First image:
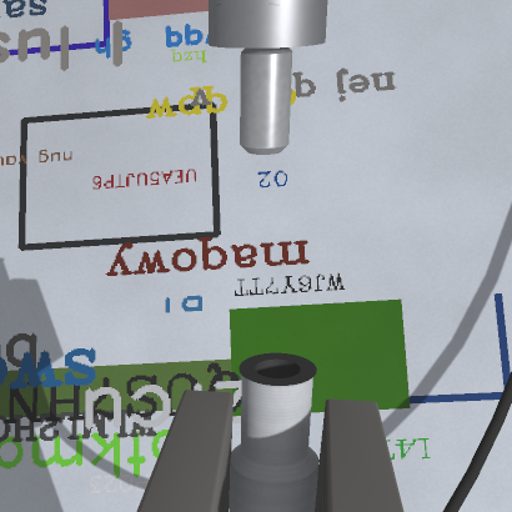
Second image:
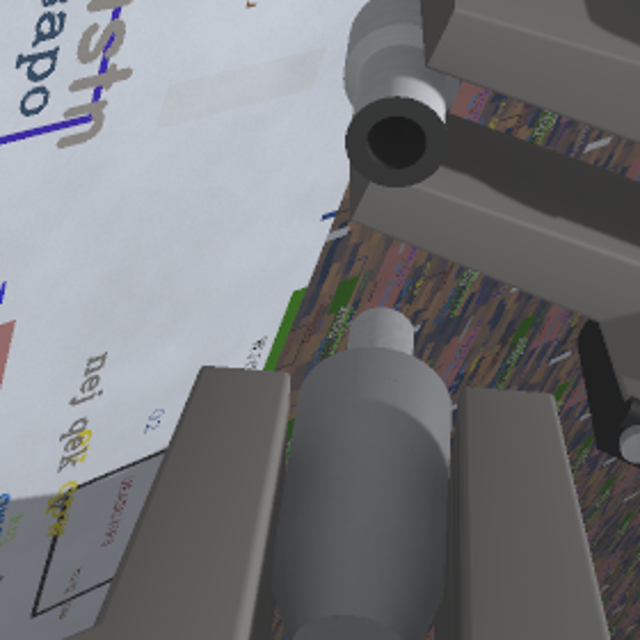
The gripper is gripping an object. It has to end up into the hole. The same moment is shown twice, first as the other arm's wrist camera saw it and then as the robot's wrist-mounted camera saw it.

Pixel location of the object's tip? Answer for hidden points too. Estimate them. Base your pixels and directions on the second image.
[382, 328]
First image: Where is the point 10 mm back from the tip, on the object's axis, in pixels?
[266, 53]
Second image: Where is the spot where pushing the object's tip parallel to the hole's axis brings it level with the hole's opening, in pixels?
[395, 167]
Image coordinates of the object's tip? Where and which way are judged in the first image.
[264, 151]
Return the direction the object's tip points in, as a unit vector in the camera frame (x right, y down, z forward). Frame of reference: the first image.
[0.03, 0.87, 0.50]
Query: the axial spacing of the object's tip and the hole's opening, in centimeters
2.73 cm
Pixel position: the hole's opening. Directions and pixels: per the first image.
[277, 368]
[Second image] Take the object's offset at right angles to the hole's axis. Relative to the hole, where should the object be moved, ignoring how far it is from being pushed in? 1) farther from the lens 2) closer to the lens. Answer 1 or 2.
2
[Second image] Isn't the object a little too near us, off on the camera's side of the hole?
No
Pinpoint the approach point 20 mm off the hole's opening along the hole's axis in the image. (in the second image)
[386, 254]
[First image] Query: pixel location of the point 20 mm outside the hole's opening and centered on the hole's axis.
[284, 214]
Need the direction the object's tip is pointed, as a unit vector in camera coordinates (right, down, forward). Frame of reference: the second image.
[0.16, -0.64, 0.75]
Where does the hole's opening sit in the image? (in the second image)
[396, 142]
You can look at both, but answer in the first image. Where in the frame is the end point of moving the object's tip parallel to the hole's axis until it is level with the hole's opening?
[258, 371]
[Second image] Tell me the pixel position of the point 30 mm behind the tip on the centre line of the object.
[357, 575]
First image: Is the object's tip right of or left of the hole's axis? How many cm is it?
left, 0.25 cm
